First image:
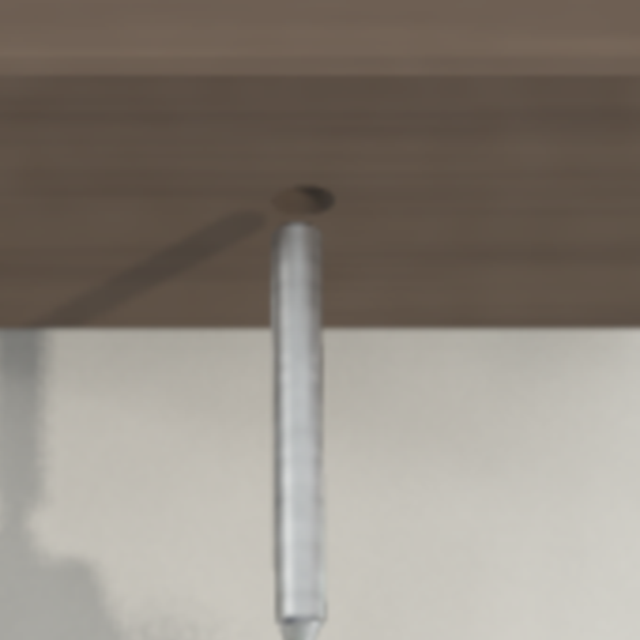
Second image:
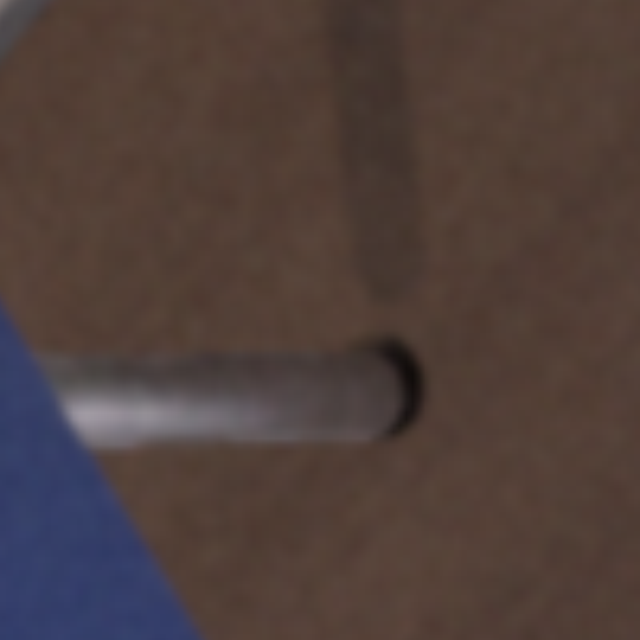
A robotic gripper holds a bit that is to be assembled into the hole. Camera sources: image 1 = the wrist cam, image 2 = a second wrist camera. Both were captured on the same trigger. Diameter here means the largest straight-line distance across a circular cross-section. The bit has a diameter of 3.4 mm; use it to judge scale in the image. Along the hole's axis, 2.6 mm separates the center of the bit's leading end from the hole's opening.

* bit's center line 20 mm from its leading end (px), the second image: (79, 401)
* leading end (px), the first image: (295, 230)
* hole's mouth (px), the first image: (303, 201)
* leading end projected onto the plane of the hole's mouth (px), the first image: (295, 194)
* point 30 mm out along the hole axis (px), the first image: (309, 628)
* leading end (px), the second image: (367, 393)

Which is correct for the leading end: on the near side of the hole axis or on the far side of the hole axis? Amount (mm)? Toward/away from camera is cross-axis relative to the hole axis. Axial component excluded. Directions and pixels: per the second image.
near side, 1.1 mm

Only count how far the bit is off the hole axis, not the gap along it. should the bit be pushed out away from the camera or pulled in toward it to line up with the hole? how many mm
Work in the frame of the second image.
pushed out away from the camera, 1.1 mm
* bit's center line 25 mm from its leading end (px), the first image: (300, 589)
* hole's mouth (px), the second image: (378, 385)
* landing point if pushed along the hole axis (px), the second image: (402, 393)

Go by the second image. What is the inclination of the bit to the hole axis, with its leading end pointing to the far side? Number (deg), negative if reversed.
0

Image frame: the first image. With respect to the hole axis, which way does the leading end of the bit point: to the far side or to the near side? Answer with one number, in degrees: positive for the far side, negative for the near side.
0

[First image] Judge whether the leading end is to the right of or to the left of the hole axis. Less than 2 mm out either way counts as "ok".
ok
